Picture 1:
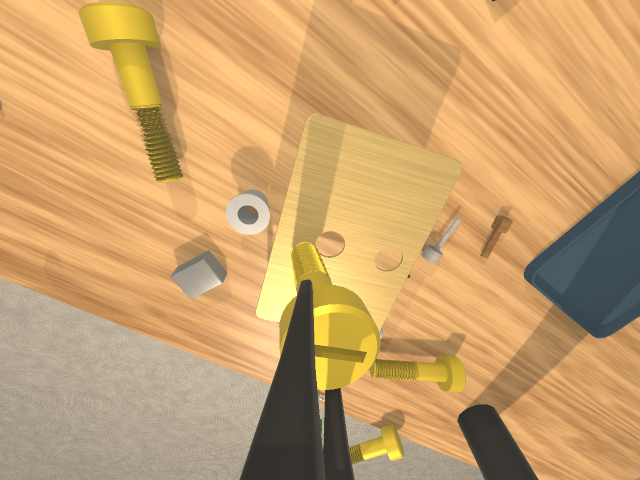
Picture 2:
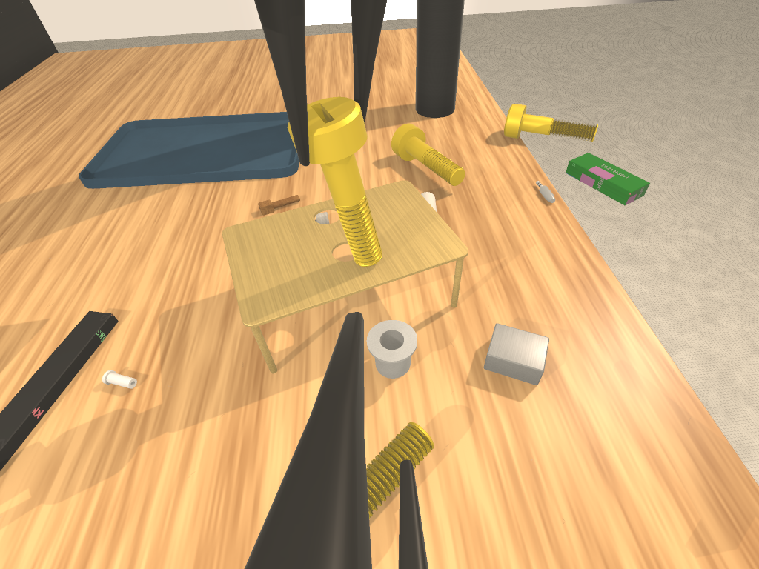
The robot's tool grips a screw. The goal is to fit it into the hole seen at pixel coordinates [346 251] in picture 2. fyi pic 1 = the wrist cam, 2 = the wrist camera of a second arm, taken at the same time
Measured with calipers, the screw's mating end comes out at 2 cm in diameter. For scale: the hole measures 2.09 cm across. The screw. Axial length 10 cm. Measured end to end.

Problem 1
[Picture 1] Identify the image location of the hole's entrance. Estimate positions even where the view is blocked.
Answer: (330,244)
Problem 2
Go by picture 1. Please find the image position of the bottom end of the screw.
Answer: (305,254)
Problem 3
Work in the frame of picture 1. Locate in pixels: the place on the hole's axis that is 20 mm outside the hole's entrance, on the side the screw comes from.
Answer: (332,258)
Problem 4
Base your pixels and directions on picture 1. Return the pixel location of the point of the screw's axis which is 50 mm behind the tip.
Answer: (314,288)
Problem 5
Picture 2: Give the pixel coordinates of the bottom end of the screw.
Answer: (368,257)
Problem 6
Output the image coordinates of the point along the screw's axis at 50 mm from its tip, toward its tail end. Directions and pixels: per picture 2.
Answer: (349,196)
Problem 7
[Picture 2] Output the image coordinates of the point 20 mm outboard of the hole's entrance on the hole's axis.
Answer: (343,228)
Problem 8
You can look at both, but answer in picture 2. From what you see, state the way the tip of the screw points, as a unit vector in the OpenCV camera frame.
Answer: [0.20, 0.67, 0.72]
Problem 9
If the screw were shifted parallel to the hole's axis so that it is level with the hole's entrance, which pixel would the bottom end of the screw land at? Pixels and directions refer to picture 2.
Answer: (368,260)
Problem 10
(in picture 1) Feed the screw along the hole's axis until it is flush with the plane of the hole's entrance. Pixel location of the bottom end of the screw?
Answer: (305,252)
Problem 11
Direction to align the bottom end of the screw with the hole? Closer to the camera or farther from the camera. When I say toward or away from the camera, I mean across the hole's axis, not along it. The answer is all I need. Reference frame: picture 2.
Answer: Farther
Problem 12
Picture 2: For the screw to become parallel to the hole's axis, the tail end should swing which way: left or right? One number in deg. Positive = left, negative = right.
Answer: -10
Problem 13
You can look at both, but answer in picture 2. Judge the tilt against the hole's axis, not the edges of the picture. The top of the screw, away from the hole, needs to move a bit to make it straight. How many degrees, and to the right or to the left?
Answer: 10° to the right
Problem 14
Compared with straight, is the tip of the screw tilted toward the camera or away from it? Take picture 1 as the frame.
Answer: The tip is tilted 7° away from the camera.
